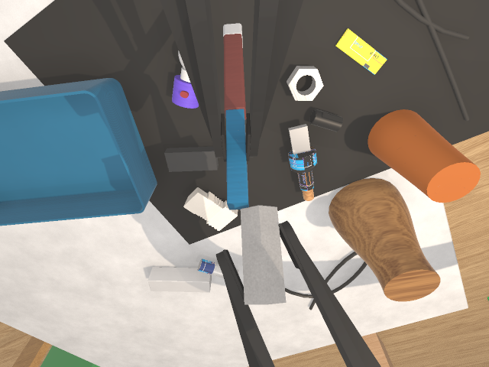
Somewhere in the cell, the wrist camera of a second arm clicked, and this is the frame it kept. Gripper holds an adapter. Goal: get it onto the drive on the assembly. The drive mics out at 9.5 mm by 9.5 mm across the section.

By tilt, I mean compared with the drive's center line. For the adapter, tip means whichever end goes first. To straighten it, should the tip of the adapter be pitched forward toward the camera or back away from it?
The tip should be pitched back away from the camera.
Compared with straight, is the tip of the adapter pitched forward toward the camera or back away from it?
The tip is pitched forward toward the camera.
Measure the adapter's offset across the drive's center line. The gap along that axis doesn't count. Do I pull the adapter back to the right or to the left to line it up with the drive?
left
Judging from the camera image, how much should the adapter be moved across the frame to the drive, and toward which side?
9.4 mm toward the left
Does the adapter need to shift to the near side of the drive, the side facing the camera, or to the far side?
near
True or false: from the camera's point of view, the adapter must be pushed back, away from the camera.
False
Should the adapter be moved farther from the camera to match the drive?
No
